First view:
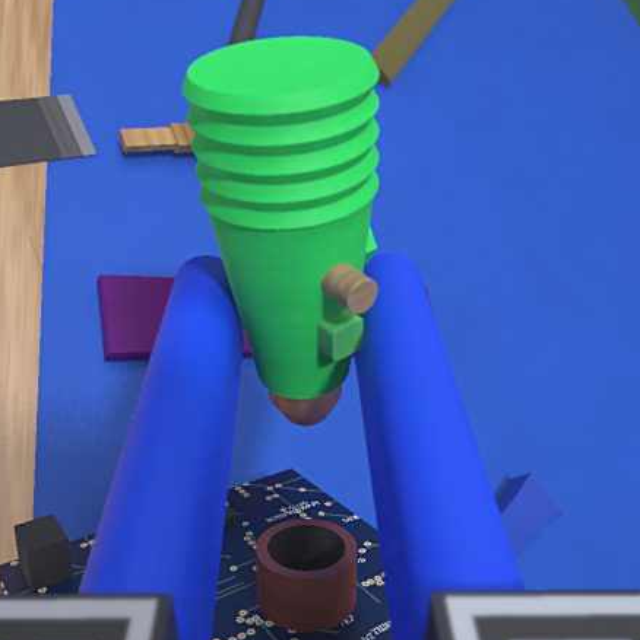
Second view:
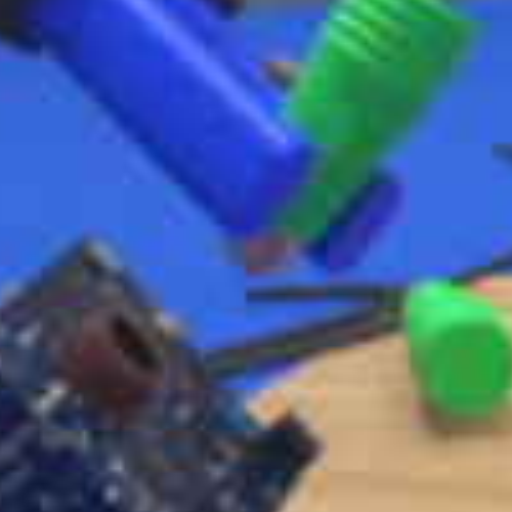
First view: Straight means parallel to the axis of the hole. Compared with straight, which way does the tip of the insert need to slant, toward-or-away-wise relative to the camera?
Toward the camera

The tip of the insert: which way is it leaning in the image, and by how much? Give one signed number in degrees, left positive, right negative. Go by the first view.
-3°

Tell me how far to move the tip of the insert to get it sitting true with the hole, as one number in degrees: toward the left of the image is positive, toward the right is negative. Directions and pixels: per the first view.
3°

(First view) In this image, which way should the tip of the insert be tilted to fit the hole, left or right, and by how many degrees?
Left, 3 degrees

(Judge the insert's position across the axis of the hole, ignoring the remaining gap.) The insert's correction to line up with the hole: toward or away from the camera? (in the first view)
Toward
